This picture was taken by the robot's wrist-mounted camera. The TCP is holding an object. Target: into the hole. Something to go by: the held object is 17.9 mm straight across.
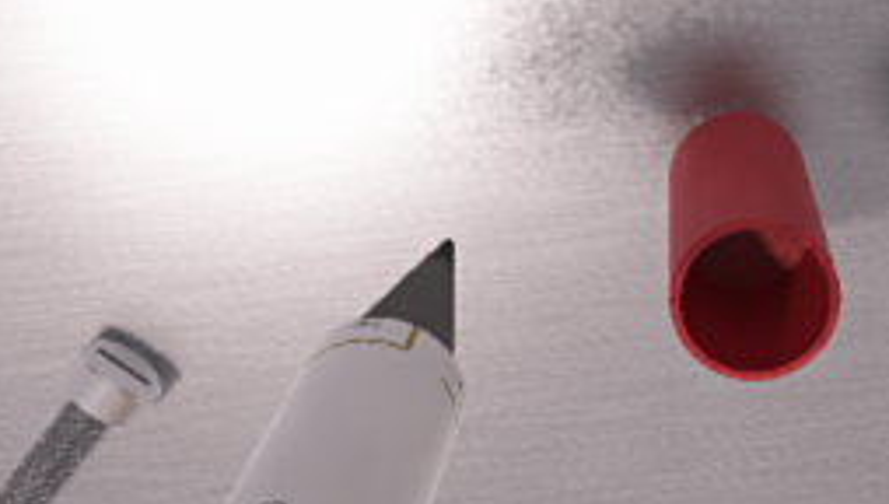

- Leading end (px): x=448, y=244
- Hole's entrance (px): x=755, y=301
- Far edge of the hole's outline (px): x=746, y=372
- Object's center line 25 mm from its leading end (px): x=412, y=325
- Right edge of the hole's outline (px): x=830, y=308
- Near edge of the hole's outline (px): x=764, y=228
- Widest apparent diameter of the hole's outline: 153 px
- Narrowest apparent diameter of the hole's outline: 144 px
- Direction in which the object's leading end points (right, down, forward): [0.00, -0.33, 0.94]
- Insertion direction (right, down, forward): [-0.06, -0.25, 0.97]
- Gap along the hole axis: 7.1 mm
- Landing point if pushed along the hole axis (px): x=454, y=229
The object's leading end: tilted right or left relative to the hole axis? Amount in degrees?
3° right
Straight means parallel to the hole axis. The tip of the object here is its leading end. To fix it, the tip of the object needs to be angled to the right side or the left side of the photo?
It needs to be angled to the left side.
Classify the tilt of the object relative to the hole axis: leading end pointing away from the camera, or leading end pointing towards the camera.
Towards
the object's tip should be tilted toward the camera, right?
no
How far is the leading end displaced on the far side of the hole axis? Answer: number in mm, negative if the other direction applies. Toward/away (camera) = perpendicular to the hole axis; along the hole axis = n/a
-6.1
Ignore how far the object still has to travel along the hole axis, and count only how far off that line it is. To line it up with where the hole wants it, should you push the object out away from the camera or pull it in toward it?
Push out
